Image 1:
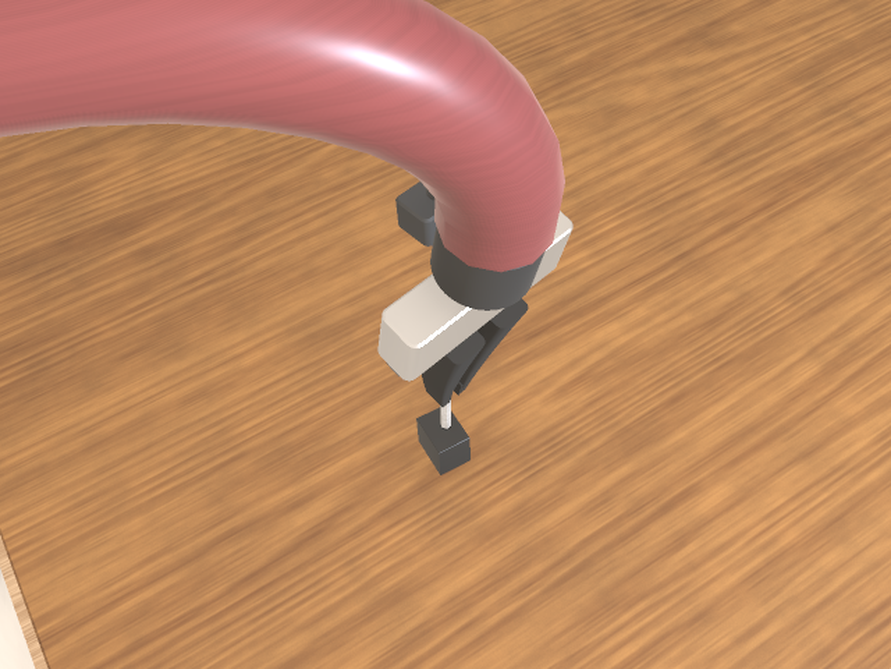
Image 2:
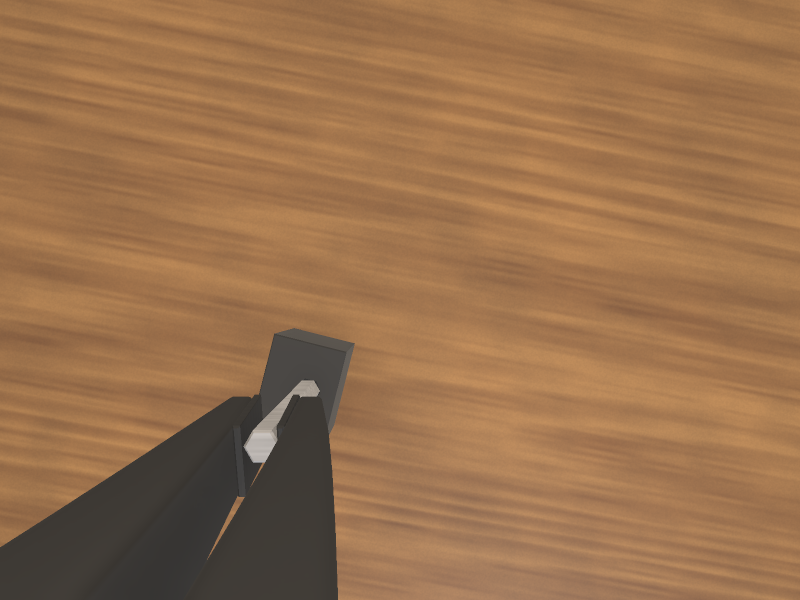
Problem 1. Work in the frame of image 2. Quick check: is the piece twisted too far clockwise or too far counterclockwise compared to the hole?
counterclockwise
